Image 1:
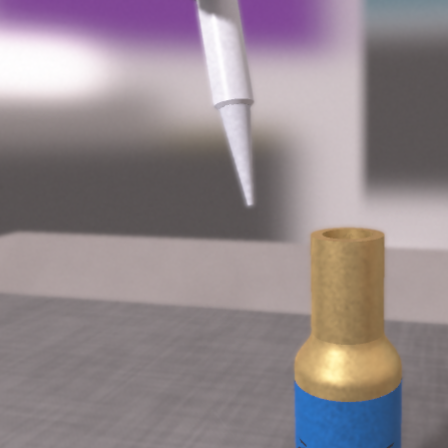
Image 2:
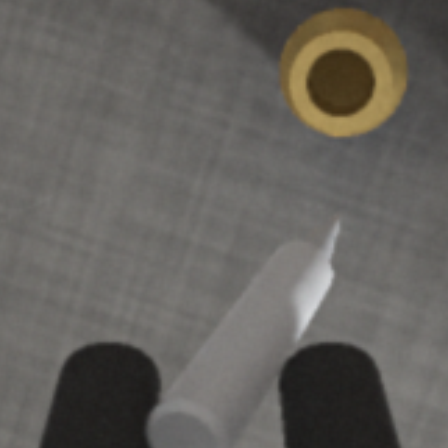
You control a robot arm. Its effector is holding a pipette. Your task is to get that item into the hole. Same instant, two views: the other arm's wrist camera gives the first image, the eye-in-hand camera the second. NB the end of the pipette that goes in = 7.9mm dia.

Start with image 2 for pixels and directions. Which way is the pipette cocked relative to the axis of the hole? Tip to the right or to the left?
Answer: right

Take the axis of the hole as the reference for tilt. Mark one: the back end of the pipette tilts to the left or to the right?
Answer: left

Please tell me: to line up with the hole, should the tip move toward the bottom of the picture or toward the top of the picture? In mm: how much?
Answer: 24.3 mm up

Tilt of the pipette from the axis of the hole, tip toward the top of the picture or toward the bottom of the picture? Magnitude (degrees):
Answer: 8° up

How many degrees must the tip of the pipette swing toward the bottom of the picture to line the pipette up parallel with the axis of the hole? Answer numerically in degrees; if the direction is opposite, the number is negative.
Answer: 8

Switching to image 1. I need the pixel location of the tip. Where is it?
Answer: x=250, y=205

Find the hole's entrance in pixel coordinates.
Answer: x=347, y=233

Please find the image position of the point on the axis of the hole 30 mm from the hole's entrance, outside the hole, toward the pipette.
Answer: x=347, y=115

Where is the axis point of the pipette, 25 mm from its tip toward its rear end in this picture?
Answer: x=234, y=107

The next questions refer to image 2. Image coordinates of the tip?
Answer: x=336, y=217

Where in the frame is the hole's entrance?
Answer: x=340, y=83

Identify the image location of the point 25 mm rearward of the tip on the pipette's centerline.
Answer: x=302, y=268

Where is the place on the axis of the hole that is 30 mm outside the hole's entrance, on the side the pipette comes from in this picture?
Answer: x=337, y=95

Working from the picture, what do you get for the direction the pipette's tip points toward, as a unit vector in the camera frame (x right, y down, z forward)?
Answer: [0.33, -0.29, 0.90]

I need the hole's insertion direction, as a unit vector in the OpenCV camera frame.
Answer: [0.14, -0.16, 0.98]

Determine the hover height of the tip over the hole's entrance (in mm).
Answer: 8.0

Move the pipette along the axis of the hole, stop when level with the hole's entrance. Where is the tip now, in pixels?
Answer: x=337, y=209

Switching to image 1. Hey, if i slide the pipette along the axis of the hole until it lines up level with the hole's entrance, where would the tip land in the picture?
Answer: x=251, y=236

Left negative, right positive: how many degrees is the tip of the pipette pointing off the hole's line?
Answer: 9°
